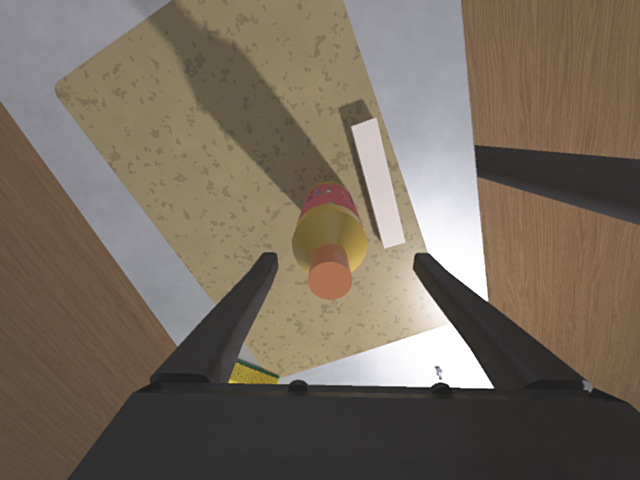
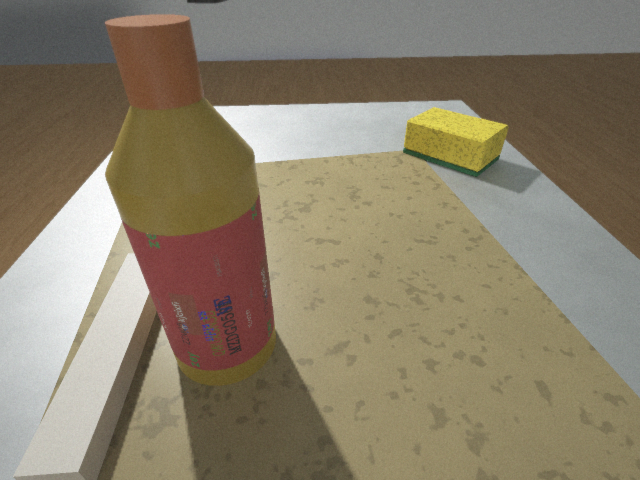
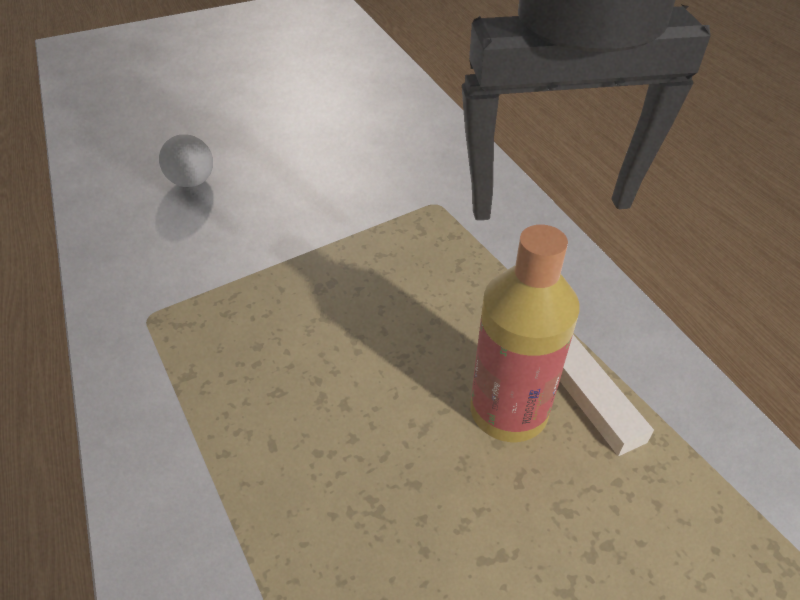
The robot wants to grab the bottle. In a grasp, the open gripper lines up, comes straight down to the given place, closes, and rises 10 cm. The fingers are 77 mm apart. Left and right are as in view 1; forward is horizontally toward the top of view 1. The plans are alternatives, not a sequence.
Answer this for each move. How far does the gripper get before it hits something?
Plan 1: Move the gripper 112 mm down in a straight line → About 89 mm
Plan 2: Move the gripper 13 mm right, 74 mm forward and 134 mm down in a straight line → All the way
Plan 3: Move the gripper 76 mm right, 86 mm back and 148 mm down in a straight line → About 40 mm
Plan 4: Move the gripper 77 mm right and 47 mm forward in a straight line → All the way
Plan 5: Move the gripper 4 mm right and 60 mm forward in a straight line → All the way
